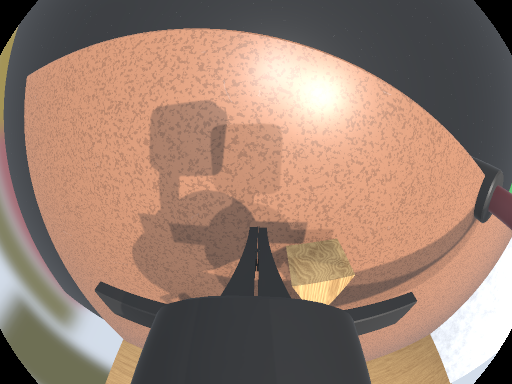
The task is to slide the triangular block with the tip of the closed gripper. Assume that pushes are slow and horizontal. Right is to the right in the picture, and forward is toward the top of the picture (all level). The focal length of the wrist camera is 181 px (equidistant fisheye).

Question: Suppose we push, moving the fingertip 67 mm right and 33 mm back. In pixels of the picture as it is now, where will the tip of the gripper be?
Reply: (347, 265)

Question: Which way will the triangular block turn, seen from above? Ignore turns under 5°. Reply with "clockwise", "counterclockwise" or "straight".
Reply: clockwise

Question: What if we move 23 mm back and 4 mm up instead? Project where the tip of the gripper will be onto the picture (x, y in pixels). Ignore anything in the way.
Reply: (257, 265)

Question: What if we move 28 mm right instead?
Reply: (305, 232)

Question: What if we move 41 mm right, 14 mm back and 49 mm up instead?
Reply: (342, 315)
